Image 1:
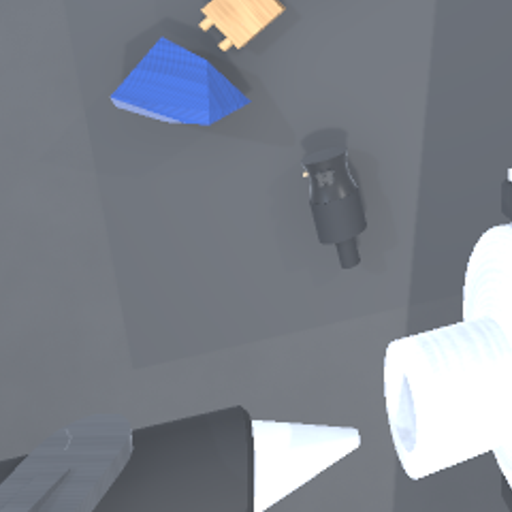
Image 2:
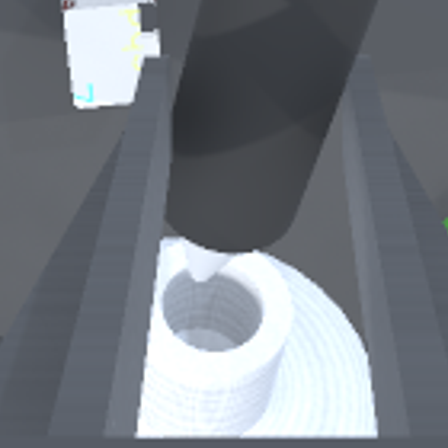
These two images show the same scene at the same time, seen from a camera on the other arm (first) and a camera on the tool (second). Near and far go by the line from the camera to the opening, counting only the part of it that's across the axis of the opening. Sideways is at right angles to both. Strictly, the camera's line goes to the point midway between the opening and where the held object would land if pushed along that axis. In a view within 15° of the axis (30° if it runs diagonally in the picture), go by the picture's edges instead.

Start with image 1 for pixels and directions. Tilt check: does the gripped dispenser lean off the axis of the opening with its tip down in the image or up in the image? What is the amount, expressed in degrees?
3 degrees down

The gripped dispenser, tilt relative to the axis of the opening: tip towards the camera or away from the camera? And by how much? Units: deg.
3 degrees away

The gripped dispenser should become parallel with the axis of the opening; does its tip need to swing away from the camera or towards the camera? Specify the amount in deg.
3 degrees towards
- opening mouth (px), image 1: (402, 407)
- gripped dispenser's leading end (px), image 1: (357, 437)
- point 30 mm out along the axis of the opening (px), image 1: (185, 479)
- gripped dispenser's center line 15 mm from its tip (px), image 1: (249, 467)
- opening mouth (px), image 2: (213, 306)
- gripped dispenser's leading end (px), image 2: (200, 273)
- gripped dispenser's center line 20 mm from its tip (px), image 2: (233, 170)
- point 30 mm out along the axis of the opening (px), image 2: (244, 151)
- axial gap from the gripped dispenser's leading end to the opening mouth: 7 mm
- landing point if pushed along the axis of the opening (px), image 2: (193, 306)
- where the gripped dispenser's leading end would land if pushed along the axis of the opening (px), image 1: (403, 421)
